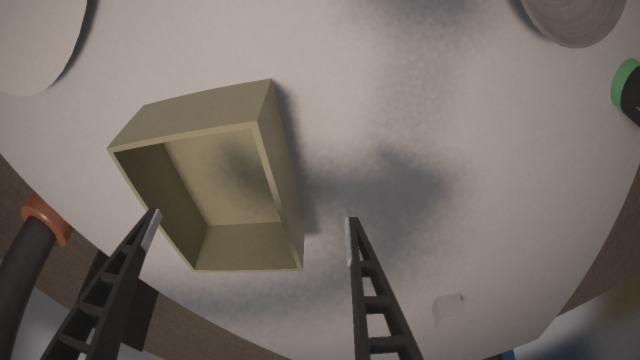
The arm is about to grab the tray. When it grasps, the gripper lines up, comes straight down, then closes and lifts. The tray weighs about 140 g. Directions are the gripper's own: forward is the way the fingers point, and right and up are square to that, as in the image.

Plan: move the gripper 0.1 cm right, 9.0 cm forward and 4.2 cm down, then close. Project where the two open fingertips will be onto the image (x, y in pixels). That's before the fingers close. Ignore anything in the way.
[218, 164] and [333, 167]

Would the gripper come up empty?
No

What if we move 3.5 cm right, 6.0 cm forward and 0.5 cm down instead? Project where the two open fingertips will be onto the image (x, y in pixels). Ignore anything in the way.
[247, 150] and [391, 154]

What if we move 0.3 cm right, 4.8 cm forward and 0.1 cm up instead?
[192, 153] and [344, 157]

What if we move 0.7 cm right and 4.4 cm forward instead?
[197, 159] and [351, 162]

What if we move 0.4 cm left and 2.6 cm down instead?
[170, 242] and [332, 251]

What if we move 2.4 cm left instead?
[124, 209] and [293, 219]

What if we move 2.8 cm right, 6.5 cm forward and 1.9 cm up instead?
[234, 113] and [386, 117]

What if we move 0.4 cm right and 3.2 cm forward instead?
[186, 172] and [348, 176]

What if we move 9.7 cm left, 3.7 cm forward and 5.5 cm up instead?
[42, 98] and [153, 81]
